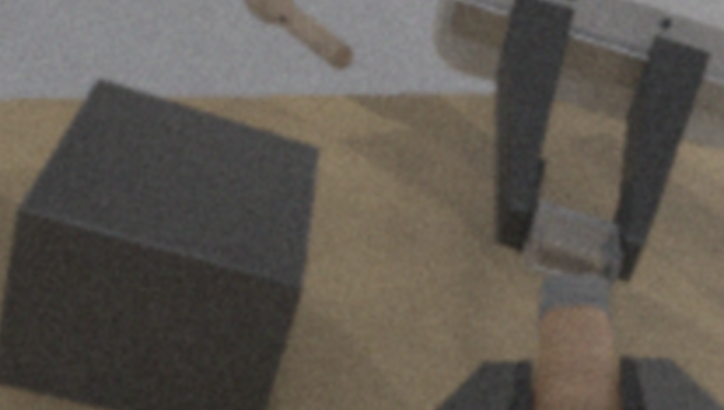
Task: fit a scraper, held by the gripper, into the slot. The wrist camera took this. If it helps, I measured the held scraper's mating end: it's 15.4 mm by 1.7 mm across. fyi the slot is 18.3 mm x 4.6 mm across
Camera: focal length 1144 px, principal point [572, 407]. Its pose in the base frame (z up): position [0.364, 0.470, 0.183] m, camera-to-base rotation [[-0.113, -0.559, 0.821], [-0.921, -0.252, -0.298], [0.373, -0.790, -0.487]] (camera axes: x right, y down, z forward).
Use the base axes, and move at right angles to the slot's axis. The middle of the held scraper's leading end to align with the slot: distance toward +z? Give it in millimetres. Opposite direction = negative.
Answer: -2
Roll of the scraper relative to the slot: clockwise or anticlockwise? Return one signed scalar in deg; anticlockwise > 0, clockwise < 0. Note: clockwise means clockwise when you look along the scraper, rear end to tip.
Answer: 18
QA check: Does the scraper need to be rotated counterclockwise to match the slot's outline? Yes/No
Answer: No
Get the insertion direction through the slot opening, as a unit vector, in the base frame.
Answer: [0.98, -0.17, -0.12]
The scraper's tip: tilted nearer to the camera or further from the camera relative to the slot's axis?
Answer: Further
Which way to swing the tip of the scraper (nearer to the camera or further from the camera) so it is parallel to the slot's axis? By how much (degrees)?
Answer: Nearer, 6°
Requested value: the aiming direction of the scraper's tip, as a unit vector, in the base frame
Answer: [0.96, -0.20, -0.21]
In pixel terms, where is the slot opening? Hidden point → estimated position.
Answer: [572, 267]
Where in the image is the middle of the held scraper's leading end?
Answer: [573, 276]
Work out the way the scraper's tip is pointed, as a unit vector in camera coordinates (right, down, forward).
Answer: [0.00, -0.32, 0.95]
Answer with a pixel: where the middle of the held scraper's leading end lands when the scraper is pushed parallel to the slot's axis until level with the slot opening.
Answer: [573, 260]
